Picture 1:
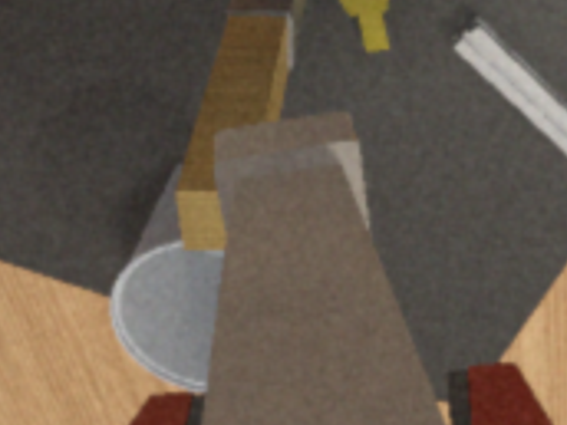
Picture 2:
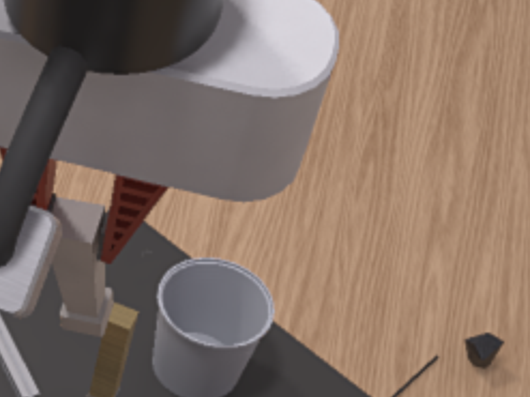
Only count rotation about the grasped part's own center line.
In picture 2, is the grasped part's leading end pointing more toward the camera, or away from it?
Away
